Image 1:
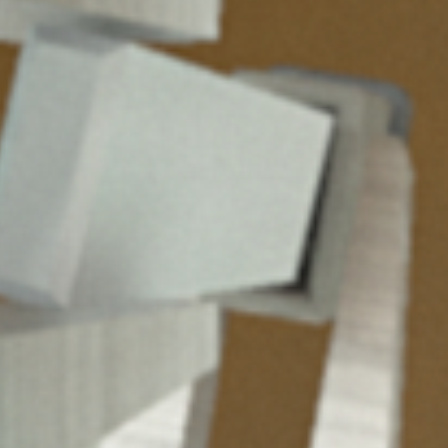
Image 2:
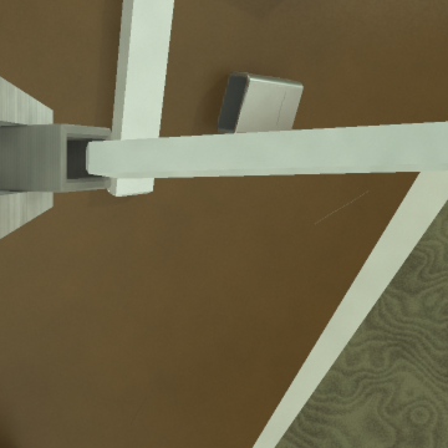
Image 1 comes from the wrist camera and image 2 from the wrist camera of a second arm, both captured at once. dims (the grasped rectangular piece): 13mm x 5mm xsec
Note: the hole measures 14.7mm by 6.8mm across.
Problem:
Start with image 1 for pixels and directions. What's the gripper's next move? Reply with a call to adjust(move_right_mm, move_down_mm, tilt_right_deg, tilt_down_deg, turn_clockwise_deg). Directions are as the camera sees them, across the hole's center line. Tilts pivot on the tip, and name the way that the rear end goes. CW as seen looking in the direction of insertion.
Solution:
adjust(-0.6, 0.4, 2, 1, -5)
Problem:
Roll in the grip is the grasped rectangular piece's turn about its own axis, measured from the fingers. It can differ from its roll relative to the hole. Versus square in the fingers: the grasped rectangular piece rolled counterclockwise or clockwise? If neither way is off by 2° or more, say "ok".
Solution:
Clockwise
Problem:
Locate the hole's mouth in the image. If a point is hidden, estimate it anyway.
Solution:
[279, 196]
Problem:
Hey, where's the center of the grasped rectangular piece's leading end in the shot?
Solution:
[284, 191]
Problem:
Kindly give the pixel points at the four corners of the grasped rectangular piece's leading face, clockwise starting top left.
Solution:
[281, 116], [321, 126], [286, 266], [247, 255]
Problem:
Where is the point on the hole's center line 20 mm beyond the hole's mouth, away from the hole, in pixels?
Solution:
[243, 197]
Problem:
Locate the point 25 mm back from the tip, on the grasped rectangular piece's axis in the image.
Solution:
[227, 185]
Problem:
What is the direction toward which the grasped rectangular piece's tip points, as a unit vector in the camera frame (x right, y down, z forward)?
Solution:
[0.20, -0.08, 0.98]
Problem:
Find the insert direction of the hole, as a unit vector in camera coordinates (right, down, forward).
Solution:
[0.17, -0.10, 0.98]
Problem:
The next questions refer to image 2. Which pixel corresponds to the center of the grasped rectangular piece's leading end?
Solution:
[100, 161]
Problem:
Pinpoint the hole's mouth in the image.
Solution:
[89, 158]
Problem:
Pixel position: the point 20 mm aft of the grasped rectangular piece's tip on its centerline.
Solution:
[221, 156]
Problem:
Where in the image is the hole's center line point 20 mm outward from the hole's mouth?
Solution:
[207, 157]
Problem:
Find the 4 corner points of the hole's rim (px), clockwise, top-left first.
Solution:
[68, 136], [107, 139], [107, 177], [68, 179]
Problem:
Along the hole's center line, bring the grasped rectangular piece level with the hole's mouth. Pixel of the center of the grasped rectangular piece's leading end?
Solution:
[90, 161]
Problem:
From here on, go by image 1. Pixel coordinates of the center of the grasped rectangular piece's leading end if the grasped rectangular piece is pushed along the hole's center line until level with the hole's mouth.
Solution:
[287, 191]
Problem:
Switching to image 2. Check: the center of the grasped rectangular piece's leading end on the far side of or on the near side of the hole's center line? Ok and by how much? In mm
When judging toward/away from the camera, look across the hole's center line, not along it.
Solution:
0 mm
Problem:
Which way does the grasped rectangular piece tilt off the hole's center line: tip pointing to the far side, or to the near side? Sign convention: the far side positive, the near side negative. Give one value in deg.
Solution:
-1
